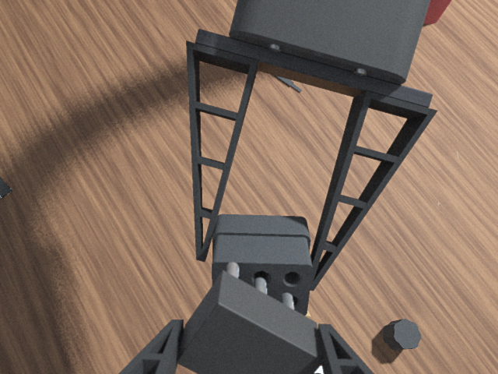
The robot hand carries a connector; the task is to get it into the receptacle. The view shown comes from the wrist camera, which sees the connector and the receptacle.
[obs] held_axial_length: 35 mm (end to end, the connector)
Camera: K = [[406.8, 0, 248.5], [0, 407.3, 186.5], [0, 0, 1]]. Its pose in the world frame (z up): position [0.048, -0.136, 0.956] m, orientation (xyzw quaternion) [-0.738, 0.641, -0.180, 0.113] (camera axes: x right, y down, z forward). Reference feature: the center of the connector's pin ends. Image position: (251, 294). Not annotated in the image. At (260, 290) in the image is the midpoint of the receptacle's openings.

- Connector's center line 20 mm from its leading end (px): (250, 328)
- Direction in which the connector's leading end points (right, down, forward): [0.01, -0.31, 0.95]
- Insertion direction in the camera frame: [0.01, -0.46, 0.89]
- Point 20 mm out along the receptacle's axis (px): (261, 329)
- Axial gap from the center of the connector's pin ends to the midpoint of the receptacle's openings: 5.0 mm
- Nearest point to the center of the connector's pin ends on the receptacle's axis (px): (261, 299)
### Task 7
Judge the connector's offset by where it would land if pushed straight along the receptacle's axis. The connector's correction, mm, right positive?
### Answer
3.8 mm
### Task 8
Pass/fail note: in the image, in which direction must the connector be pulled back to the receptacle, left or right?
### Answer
Right
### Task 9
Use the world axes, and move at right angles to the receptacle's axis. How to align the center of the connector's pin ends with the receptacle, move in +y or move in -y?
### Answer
-y
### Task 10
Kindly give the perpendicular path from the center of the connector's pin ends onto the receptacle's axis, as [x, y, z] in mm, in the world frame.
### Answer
[-0.9, -4.1, -1.2]
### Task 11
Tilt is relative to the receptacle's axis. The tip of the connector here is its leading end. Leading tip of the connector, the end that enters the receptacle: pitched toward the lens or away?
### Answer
Away
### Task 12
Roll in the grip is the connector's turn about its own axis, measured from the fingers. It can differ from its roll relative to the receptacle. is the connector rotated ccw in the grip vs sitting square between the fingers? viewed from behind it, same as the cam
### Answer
no
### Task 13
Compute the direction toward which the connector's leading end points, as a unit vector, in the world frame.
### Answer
[0.67, -0.03, -0.74]
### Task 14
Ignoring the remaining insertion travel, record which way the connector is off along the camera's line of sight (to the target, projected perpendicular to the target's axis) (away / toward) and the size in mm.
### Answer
Toward, 2.2 mm
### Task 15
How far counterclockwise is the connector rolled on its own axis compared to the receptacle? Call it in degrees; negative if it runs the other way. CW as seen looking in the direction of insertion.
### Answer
-30.8
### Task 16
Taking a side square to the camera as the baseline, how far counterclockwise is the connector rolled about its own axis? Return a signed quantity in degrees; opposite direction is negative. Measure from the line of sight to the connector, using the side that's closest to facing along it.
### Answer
-31.6
